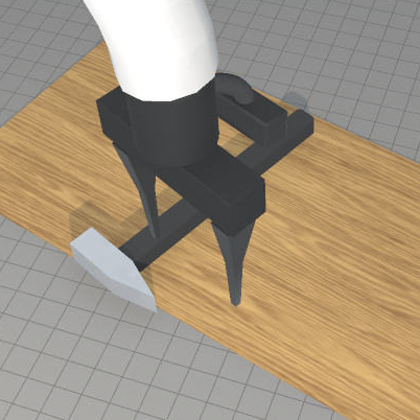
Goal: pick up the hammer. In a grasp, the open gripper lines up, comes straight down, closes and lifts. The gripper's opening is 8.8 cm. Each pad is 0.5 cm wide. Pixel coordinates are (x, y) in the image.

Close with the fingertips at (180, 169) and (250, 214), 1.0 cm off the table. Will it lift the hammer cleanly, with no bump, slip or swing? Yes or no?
No
